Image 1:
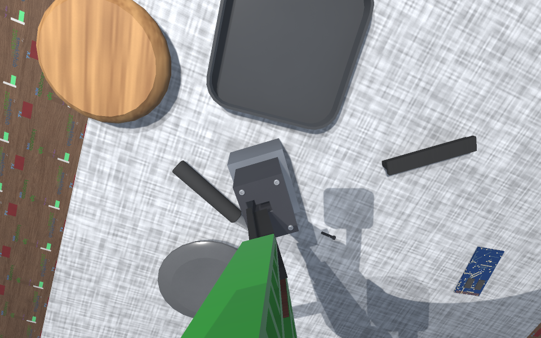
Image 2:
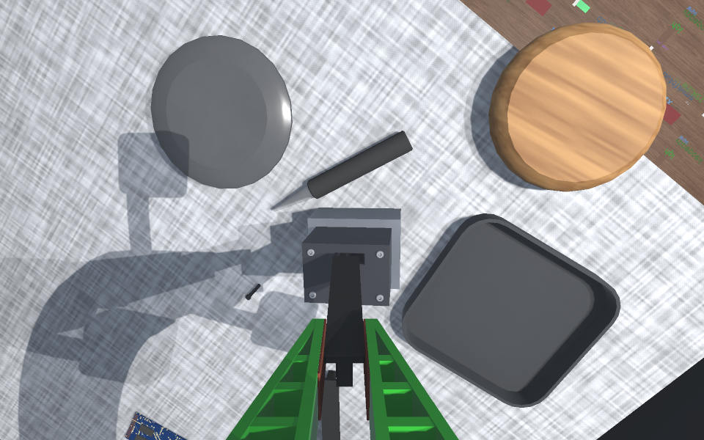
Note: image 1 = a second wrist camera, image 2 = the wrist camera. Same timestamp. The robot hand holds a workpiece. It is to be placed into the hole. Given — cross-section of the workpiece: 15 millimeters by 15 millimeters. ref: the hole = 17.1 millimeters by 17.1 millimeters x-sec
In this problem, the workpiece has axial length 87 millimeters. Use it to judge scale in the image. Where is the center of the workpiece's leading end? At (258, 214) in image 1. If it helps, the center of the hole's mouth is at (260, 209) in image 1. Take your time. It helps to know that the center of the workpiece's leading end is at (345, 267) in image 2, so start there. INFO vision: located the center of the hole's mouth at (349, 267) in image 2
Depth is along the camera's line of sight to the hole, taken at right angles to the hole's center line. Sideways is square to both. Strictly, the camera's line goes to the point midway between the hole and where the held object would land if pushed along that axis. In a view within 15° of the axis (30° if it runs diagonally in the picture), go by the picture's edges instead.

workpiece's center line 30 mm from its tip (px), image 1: (261, 230)
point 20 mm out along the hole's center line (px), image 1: (260, 222)
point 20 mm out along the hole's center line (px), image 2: (344, 280)
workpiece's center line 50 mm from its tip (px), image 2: (345, 315)
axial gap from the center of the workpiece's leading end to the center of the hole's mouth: 5.4 mm
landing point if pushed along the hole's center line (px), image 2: (347, 264)
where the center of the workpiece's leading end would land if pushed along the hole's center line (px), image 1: (258, 211)

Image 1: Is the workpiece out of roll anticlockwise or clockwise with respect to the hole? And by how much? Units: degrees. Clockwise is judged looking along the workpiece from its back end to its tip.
clockwise, 1.3 degrees

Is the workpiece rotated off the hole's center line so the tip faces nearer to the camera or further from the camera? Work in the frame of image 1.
further

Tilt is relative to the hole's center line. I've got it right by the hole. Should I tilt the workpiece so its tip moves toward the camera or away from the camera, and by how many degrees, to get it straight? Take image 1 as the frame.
Tip toward the camera, 9.0°

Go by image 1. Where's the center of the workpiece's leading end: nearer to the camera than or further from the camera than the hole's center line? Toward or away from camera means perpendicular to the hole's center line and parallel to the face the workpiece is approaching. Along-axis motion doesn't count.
further

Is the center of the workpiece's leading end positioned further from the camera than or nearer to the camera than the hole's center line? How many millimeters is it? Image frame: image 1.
further, 1.8 mm

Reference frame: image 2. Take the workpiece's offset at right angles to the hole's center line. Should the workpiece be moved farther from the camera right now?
Yes

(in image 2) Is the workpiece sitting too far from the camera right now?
No

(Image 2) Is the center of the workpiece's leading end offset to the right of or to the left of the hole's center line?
left

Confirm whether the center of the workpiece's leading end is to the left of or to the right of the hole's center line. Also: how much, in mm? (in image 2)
left, 2.0 mm
